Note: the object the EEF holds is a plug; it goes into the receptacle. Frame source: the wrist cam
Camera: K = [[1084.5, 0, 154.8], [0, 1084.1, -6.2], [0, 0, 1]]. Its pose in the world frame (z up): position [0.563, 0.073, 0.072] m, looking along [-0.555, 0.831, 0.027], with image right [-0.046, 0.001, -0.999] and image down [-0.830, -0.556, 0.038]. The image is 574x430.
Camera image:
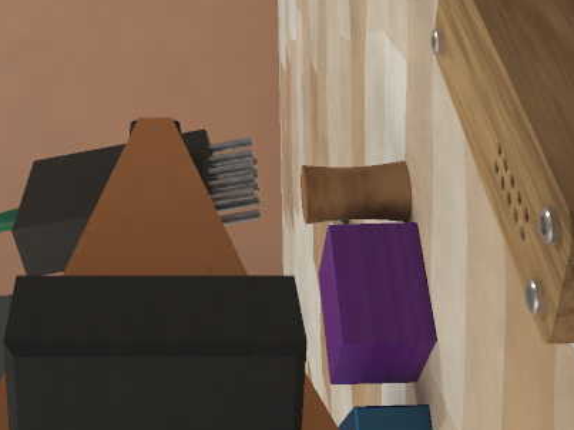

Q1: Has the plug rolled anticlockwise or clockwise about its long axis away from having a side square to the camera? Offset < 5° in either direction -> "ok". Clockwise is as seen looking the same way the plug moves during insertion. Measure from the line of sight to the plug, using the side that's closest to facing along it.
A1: clockwise
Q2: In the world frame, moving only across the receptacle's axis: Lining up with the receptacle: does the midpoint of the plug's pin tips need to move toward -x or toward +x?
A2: -x
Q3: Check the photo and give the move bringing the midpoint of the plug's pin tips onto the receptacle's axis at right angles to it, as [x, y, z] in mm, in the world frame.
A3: [-6.4, 2.1, 0.0]
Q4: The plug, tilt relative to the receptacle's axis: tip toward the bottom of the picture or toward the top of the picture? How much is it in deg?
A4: up, 8°
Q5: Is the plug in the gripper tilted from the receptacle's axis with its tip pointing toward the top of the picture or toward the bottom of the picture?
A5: up
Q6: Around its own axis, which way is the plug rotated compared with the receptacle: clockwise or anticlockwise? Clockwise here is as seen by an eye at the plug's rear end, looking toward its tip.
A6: anticlockwise
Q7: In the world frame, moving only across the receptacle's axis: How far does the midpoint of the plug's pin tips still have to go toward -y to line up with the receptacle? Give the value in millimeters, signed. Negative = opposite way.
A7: -2.1
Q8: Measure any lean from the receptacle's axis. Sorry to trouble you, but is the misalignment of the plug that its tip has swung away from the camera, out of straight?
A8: No
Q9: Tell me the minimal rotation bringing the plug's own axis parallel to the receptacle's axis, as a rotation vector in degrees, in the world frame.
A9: [0, 12, 0]
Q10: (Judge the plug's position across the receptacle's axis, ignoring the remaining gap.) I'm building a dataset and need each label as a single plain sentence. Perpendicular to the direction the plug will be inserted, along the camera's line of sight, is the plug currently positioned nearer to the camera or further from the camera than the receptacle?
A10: It is positioned nearer to the camera.
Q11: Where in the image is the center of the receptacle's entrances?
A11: (510, 190)
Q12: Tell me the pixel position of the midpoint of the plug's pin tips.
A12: (255, 176)
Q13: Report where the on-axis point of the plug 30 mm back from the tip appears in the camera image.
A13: (53, 212)
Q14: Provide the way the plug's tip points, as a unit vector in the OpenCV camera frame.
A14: [0.97, -0.20, -0.14]
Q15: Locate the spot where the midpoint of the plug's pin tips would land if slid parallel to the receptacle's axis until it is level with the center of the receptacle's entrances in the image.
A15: (520, 167)
